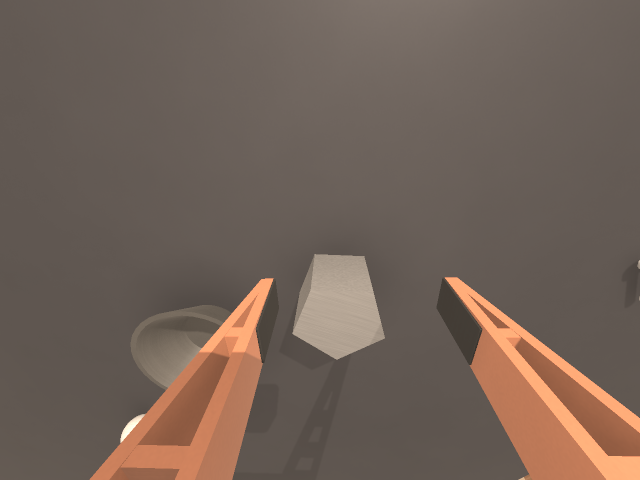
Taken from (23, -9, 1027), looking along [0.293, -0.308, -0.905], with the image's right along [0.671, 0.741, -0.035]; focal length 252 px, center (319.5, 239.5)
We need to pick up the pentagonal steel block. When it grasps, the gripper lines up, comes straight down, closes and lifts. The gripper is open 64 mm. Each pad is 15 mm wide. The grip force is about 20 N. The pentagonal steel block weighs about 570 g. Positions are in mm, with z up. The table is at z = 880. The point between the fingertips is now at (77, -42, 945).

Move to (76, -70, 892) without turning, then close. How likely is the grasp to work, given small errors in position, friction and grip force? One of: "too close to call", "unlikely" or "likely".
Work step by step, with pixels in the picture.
Open fingertips: (261, 265) and (364, 264)
Their height above the table: 12 mm
Way in: a finger hits the pentagonal steel block at (370, 301).
Answer: unlikely

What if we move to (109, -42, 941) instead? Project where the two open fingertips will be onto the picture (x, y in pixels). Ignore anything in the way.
(330, 333) and (475, 333)

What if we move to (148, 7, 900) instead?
(436, 278) and (550, 277)
